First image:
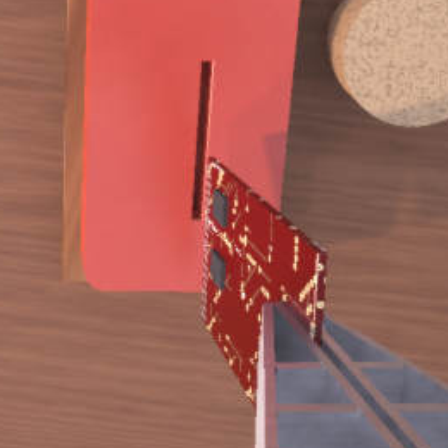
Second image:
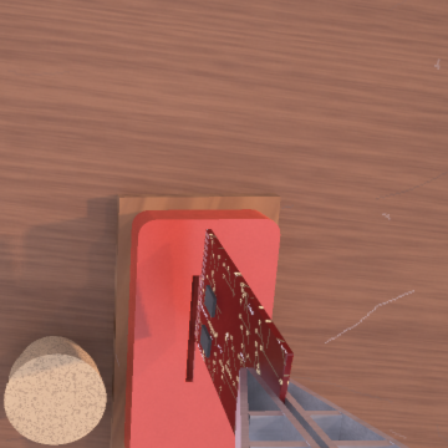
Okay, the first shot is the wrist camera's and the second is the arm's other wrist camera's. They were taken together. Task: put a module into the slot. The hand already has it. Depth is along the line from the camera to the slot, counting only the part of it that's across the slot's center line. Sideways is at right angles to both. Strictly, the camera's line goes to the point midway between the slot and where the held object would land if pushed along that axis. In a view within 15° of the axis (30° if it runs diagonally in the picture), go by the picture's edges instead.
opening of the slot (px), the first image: (202, 143)
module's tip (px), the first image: (207, 238)
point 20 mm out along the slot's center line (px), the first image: (222, 173)
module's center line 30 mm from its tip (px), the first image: (246, 287)
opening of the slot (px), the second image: (192, 330)
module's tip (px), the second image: (202, 284)
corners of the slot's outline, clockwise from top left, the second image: (192, 275), (199, 275), (192, 382), (185, 382)
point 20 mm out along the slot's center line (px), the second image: (209, 359)
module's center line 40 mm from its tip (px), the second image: (240, 360)
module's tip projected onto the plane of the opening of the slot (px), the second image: (194, 274)
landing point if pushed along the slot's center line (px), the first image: (199, 221)
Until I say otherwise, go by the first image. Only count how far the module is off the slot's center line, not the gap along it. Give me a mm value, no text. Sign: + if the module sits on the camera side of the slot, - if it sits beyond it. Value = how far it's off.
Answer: -17.9
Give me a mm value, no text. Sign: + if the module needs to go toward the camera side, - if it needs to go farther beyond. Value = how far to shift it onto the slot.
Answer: 17.9
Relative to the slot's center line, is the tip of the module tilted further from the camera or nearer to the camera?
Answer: further
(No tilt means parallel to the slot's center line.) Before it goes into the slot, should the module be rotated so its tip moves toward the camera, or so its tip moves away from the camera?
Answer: It should be rotated so its tip moves toward the camera.
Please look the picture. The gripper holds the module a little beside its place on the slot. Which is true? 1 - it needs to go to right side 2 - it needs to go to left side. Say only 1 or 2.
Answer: 1
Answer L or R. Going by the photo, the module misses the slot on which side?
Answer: L
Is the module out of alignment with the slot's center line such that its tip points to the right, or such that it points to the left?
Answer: left
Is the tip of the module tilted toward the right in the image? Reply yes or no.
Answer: no
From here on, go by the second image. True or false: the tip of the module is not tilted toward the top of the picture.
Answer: False
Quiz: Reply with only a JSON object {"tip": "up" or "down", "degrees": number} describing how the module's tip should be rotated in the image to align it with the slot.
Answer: {"tip": "down", "degrees": 7}
